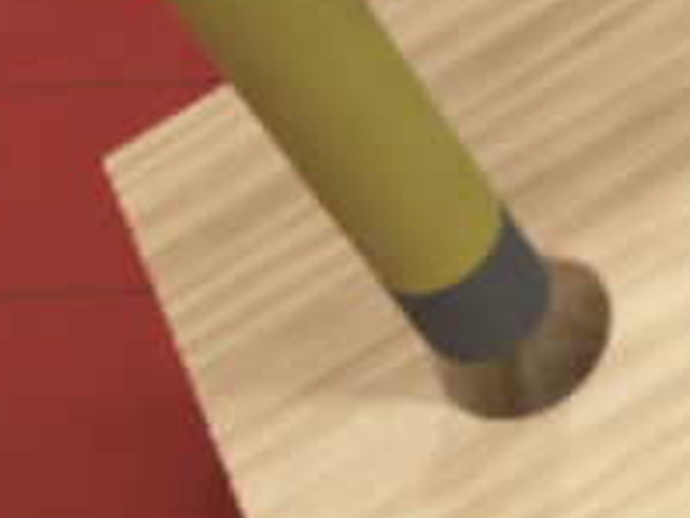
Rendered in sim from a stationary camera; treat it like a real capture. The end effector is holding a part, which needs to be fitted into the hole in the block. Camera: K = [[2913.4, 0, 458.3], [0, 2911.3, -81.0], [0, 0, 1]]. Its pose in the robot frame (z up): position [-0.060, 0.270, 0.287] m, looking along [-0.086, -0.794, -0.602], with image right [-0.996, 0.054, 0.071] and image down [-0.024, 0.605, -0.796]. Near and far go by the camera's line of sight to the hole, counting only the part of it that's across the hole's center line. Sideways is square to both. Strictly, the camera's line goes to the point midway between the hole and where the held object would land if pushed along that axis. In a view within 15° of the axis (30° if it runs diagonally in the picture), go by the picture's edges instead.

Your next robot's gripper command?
It's lined up and straight, so slide it straight in.
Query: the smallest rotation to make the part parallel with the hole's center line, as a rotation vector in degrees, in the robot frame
[0, 0, 0]
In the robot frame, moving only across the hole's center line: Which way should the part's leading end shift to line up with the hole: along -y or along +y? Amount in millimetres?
-y, 1.2 mm
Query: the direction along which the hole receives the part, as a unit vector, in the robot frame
[-0.46, -0.14, -0.88]
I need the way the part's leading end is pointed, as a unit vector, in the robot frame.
[-0.46, -0.14, -0.88]
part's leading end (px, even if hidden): (487, 307)
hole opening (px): (520, 334)
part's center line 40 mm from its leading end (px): (323, 77)
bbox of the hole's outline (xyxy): [432, 253, 609, 418]
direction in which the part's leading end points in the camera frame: [0.39, 0.62, 0.68]
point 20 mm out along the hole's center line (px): (445, 228)
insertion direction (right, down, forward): [0.39, 0.62, 0.68]
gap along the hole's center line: 7.5 mm
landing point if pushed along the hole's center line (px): (515, 346)
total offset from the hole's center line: 1.4 mm
